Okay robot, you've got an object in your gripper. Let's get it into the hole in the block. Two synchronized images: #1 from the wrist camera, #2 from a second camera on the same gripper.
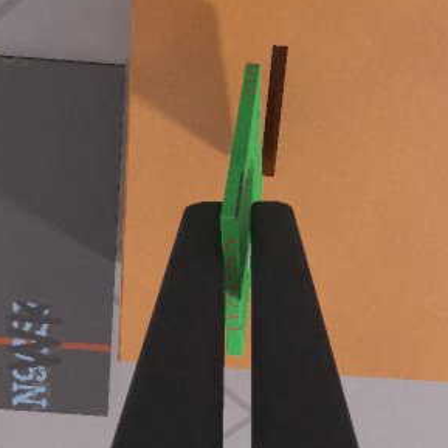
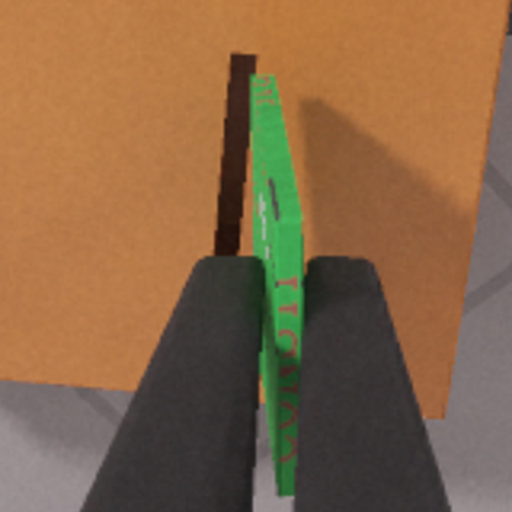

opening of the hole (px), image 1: x=273, y=112
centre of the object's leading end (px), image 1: x=254, y=126
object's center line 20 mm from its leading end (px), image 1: x=241, y=220
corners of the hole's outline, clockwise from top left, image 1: x=272, y=45, x=288, y=46, x=274, y=176, x=259, y=175
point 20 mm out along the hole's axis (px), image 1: x=277, y=193
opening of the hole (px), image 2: x=233, y=174
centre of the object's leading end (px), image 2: x=264, y=200
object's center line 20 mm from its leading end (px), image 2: x=279, y=295
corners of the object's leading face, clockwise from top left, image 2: x=250, y=74, x=274, y=74, x=276, y=318, x=254, y=319
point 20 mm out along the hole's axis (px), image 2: x=221, y=284
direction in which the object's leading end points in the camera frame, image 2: [-0.10, -0.44, 0.89]
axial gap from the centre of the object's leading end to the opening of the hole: 4.2 mm
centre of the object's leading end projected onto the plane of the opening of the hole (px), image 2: x=265, y=178
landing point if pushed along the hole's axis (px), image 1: x=254, y=111
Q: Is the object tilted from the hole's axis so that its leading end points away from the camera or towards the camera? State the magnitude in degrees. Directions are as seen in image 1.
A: 5° towards
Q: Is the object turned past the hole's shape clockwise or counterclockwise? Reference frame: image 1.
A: counterclockwise
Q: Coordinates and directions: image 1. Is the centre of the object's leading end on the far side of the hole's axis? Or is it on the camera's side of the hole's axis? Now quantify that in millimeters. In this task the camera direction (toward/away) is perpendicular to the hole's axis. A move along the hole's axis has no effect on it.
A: 0.4 mm to the camera's side
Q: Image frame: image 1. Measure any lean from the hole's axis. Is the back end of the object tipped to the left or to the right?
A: left
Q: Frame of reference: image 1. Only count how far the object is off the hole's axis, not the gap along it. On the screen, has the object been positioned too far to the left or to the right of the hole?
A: It has been positioned too far to the left.
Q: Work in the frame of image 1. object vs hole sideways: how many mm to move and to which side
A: 3.0 mm, right
